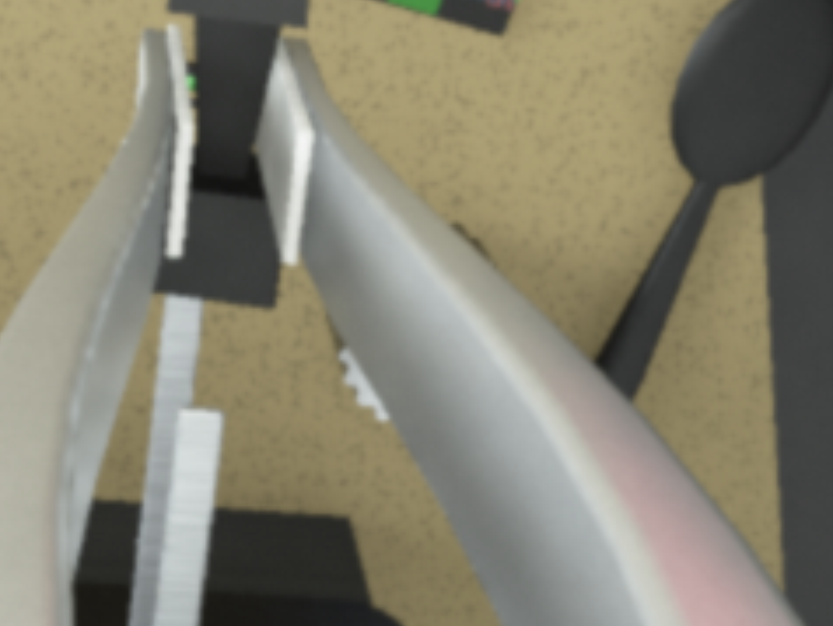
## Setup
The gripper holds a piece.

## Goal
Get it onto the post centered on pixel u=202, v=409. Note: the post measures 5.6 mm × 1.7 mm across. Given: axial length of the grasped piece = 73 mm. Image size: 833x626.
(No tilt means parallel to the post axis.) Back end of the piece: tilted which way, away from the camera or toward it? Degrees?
Toward the camera, 3°
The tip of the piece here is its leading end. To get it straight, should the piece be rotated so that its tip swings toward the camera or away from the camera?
Toward the camera
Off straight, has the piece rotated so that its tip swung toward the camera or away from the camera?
Away from the camera
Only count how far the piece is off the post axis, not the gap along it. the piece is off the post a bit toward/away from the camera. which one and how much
away, 12 mm
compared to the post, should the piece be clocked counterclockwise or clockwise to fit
counterclockwise
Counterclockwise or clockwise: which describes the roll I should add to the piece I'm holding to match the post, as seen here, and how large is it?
Counterclockwise, 9°.
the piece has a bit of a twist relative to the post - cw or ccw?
cw
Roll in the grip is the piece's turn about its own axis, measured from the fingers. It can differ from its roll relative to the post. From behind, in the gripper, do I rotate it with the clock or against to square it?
against
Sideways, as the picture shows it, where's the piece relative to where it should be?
Too far left
